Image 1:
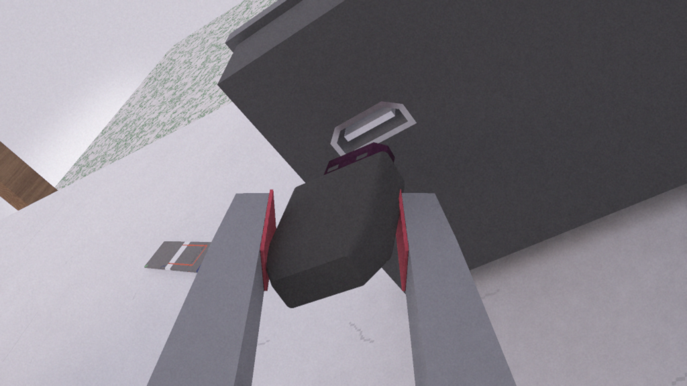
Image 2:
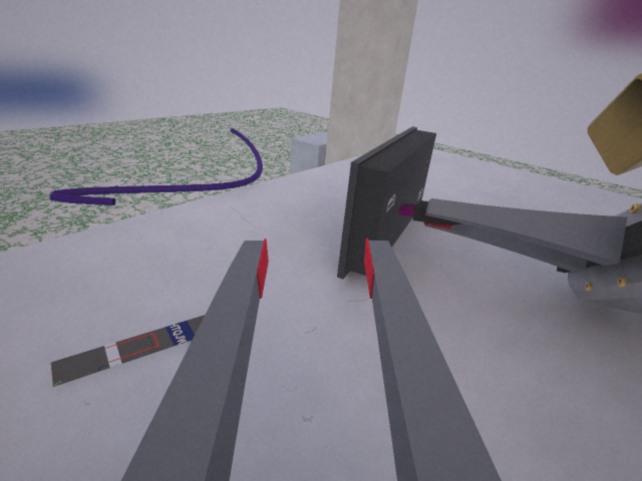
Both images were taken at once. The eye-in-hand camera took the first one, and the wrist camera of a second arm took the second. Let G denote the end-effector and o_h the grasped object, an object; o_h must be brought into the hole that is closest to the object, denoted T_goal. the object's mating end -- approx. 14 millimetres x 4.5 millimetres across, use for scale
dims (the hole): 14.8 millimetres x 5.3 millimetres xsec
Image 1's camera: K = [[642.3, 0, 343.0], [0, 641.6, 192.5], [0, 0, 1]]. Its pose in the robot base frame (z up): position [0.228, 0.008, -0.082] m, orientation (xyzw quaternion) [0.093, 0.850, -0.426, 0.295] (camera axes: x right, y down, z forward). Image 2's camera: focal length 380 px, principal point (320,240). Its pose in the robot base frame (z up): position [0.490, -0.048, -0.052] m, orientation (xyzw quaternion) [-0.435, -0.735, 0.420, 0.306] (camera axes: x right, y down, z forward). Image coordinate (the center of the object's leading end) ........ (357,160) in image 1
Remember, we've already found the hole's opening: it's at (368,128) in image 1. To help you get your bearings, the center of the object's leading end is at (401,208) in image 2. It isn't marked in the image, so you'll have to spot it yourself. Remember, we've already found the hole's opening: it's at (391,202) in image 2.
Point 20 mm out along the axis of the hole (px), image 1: (361,191)
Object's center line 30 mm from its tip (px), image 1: (325,259)
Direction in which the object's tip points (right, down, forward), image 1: [0.18, -0.54, 0.82]
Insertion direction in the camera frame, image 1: [0.09, -0.62, 0.78]
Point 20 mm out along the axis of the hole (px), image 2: (423,210)
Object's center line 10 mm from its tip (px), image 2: (418,210)
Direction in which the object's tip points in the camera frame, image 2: [-0.89, -0.17, 0.42]
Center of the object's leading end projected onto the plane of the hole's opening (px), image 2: (389,205)
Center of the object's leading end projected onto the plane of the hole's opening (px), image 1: (360,138)

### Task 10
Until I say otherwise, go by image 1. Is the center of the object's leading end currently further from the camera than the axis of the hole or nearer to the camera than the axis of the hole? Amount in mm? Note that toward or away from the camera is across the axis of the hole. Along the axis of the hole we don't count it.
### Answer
Further, 2.5 mm

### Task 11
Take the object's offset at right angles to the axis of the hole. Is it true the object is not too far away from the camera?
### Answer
No

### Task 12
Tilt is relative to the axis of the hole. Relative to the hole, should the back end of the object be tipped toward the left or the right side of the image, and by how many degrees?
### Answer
Toward the right side, 5 degrees

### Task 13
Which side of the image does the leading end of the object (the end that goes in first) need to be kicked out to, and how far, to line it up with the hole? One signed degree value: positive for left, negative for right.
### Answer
5°

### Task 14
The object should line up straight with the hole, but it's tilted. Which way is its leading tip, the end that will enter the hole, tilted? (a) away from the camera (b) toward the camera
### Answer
a

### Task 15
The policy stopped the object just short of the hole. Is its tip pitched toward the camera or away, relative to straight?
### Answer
Its tip is pitched away from the camera.

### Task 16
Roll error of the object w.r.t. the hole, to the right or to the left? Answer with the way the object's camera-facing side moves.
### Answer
Right

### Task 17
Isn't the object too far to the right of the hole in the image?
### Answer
No

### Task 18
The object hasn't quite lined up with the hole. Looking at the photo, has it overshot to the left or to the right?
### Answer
It has overshot to the left.
